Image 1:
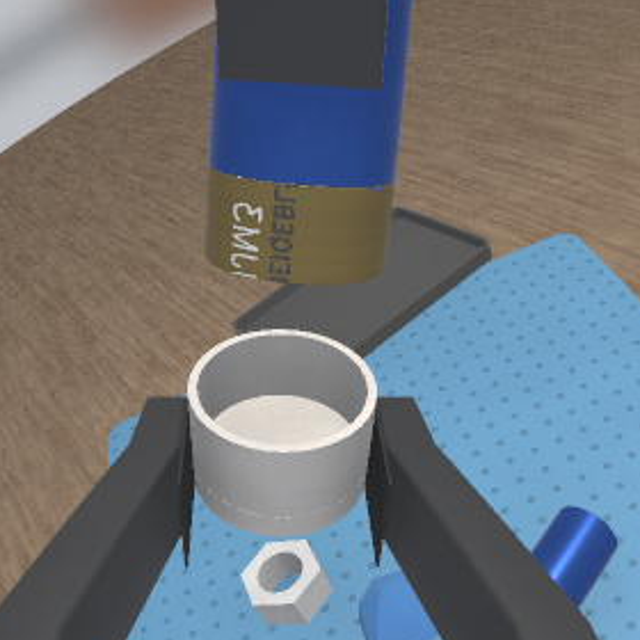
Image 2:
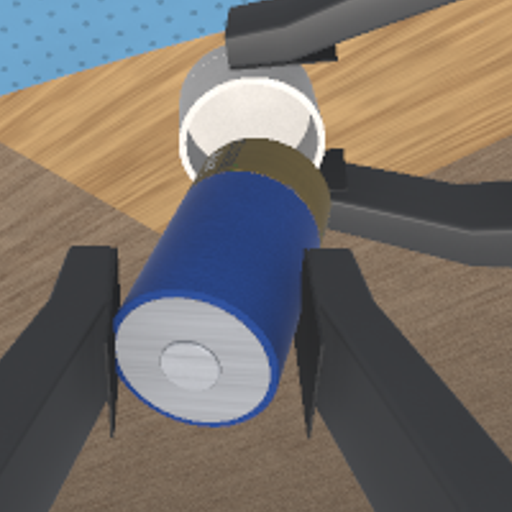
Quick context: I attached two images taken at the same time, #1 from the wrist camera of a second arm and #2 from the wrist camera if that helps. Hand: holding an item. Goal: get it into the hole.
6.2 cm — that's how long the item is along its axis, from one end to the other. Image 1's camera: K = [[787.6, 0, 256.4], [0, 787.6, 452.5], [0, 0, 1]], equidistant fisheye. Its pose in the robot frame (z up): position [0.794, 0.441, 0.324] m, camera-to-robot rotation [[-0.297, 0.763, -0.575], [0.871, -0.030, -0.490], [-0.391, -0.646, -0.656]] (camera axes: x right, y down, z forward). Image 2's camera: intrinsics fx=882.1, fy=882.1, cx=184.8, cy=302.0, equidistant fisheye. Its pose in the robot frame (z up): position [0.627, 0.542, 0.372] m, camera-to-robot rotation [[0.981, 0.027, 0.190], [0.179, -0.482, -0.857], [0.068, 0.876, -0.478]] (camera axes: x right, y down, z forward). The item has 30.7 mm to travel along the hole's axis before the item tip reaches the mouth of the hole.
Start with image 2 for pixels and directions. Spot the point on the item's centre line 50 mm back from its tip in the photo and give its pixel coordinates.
(207, 327)
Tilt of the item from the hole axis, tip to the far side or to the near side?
Far side
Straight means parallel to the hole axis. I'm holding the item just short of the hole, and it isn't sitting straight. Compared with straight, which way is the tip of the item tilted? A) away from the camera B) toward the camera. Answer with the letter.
A
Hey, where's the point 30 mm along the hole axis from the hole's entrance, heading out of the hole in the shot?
(260, 203)
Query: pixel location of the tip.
(262, 199)
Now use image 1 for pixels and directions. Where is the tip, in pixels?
(294, 260)
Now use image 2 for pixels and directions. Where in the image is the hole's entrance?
(252, 144)
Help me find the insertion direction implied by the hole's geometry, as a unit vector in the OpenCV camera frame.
[0.00, -0.63, 0.78]
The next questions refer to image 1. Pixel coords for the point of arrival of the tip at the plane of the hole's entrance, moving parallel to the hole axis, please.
(290, 387)
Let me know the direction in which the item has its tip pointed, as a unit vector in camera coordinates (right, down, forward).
[-0.06, 0.87, 0.48]
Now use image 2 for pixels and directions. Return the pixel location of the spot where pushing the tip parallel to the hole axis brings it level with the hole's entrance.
(254, 138)
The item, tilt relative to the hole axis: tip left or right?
Right
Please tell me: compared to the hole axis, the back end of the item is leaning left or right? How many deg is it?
Left, 16°
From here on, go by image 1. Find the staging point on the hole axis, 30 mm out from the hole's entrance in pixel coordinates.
(285, 261)
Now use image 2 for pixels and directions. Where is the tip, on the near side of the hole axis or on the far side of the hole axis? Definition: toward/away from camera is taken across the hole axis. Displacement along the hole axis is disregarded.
Near side
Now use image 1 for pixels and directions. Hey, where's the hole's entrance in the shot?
(282, 385)
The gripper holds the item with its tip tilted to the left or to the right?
The tip is tilted to the left.
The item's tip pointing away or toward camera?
toward
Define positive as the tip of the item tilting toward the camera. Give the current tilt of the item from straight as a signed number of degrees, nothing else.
16
